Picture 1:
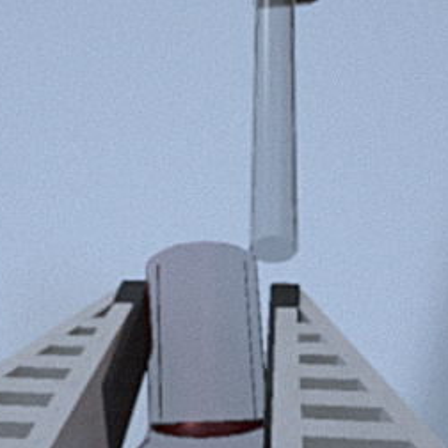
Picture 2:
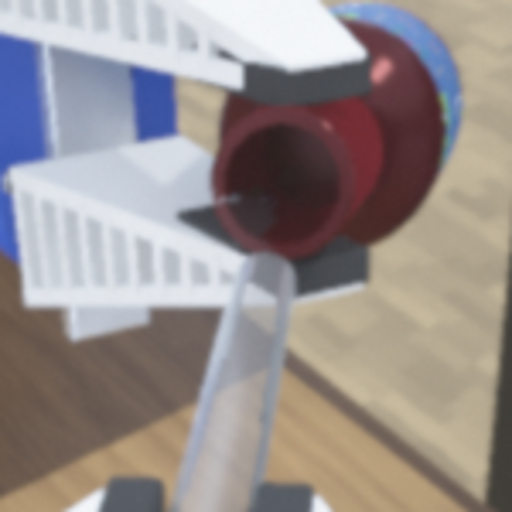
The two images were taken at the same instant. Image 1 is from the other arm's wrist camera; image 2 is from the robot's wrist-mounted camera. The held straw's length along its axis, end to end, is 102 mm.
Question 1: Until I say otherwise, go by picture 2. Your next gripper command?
Tilt the held straw's back end 7.3 degrees to the left and 4.1 degrees toward the top of the picture, pivoting on its tip. Move the held straw 14 mm toward the top of the picture. Then slide it straight in.
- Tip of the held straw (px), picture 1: [273, 249]
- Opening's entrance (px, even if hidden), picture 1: [201, 266]
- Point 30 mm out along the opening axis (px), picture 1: [195, 134]
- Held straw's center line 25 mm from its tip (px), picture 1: [273, 146]
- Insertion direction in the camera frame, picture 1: [0.03, 0.94, -0.35]
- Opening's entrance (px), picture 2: [281, 185]
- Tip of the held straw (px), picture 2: [264, 283]
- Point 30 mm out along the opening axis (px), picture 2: [236, 227]
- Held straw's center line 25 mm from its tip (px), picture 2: [251, 342]
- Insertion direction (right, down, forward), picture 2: [0.25, -0.43, 0.86]
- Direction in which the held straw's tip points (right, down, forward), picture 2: [0.13, -0.51, 0.85]
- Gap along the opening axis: 1 mm
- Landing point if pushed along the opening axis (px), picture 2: [266, 281]
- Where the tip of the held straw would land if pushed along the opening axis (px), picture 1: [273, 255]
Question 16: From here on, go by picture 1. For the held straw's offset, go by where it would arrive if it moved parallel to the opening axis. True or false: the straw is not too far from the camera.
True
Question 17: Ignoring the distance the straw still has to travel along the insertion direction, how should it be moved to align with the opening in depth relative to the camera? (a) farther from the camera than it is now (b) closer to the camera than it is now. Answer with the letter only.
a
